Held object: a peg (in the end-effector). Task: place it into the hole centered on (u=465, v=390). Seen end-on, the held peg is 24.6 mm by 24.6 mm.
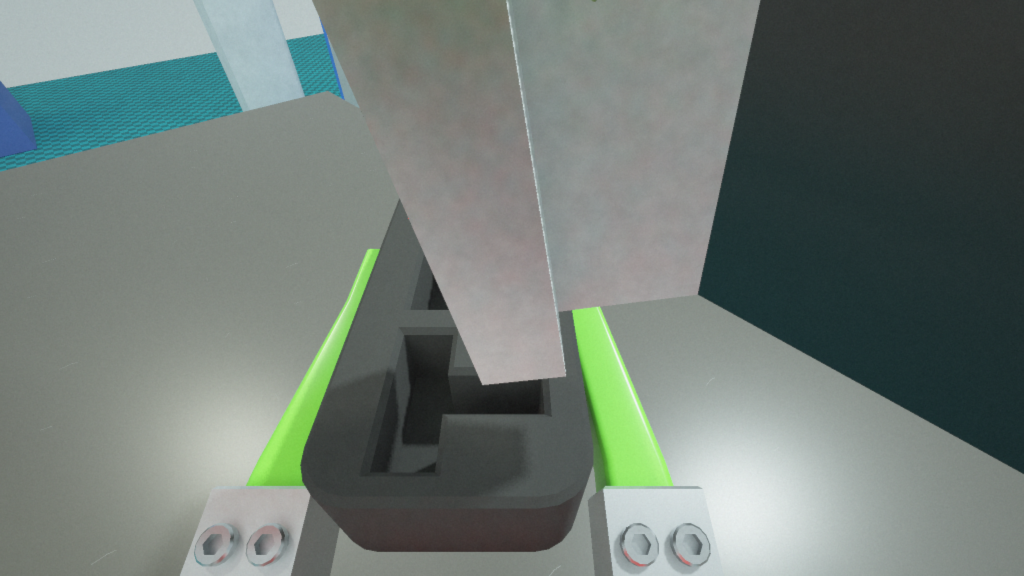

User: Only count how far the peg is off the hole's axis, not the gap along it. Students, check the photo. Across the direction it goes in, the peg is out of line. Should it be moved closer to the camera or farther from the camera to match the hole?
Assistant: Closer

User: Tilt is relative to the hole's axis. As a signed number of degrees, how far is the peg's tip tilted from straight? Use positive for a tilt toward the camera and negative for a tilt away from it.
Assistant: -3°

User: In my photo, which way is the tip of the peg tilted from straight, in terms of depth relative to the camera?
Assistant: Away from the camera

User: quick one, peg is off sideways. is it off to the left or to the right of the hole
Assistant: to the right

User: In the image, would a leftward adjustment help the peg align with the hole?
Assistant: Yes

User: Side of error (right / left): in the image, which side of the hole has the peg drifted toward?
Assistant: Right

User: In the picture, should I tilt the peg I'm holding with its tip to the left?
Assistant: Yes
